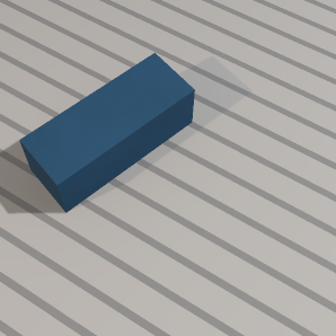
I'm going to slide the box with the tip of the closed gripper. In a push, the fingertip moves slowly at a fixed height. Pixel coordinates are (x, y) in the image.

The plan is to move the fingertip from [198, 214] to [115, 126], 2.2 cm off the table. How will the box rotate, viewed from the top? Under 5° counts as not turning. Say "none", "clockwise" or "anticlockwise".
none
